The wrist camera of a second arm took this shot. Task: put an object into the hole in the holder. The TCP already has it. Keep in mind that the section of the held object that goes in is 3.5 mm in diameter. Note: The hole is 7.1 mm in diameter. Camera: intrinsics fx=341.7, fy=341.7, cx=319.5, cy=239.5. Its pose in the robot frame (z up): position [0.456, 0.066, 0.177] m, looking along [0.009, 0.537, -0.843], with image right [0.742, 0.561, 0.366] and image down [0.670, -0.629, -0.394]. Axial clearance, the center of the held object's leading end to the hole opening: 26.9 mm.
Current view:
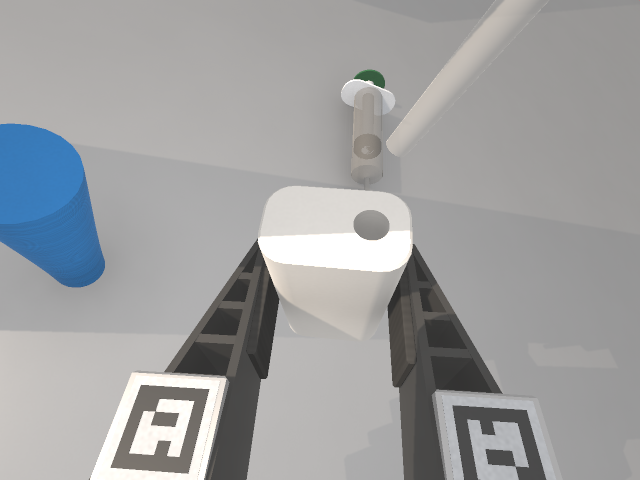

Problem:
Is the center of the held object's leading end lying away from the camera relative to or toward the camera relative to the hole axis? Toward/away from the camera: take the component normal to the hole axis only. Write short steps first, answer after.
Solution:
Tip at [395, 148], hole at [371, 224]
Gap along the axis ≈ 26.9 mm
Pushed straight in, it lands at [371, 252]
Its miss has a component of 27.2 px toward the camera
Scale that way ≈ 4.53 px/mm
Offset = 27.2 / 4.53 = 6.0 mm
Final answer: Toward
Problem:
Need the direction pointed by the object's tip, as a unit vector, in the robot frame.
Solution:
[0.03, -0.18, -0.98]
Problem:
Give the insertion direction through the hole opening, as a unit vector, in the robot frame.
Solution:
[0.35, 0.17, -0.92]
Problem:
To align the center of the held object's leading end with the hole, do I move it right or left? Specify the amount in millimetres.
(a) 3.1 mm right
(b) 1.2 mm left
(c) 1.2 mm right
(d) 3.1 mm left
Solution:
b
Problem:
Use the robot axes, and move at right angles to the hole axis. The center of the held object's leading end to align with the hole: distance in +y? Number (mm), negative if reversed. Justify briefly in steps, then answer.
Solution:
Move right ≈ -1.2 mm, along [0.86, 0.33, 0.39]
Move away from the camera ≈ 6.0 mm, along [-0.38, 0.93, 0.03]
y: -1.2 × 0.33 + 6.0 × 0.93 = 5.2 mm
Final answer: +5.2
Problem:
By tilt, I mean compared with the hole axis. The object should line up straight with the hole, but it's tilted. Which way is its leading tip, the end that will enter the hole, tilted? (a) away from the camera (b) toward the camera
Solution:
b
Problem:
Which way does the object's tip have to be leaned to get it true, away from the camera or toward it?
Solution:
Away
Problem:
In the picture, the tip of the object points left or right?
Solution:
left
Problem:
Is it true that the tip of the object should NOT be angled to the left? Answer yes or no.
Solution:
yes
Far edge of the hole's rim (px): [374, 210]
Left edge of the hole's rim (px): [353, 221]
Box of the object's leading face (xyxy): [385, 139, 405, 157]
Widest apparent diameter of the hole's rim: 36 px
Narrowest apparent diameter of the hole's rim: 30 px
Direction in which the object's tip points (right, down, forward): [-0.44, 0.52, 0.74]
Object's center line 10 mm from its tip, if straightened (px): [414, 70]
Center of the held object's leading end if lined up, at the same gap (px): [393, 112]
